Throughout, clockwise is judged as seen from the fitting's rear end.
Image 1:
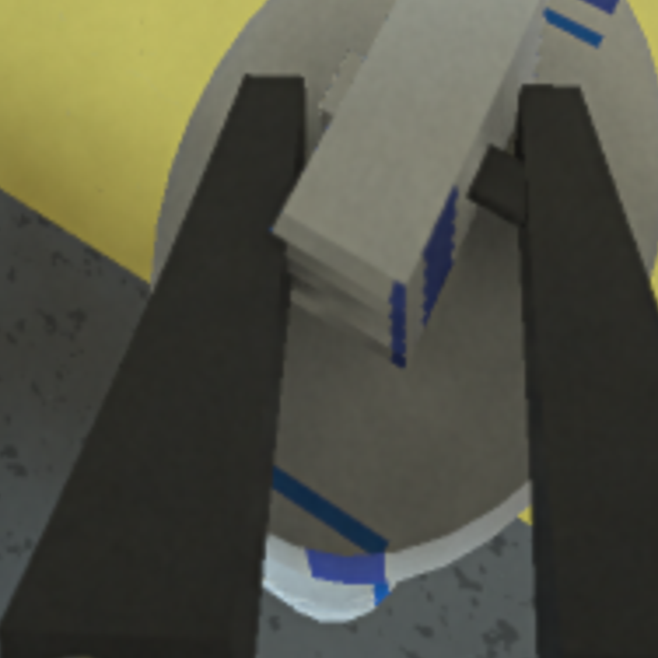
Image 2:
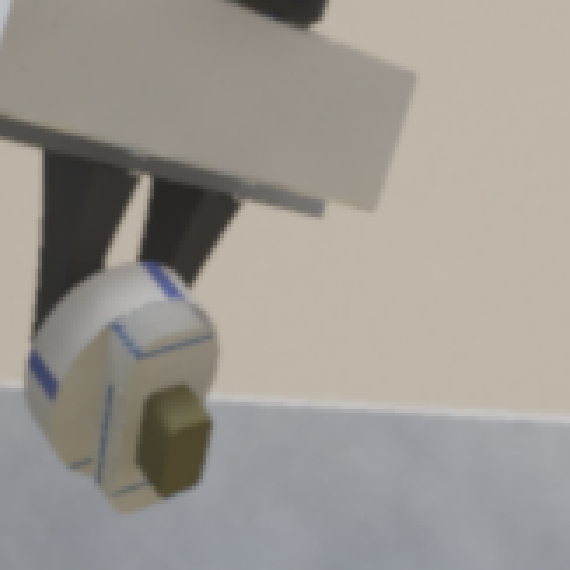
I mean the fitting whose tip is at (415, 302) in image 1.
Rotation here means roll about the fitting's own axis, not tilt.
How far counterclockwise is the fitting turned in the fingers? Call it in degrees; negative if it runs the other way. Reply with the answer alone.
-26
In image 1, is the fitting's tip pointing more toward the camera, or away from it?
away
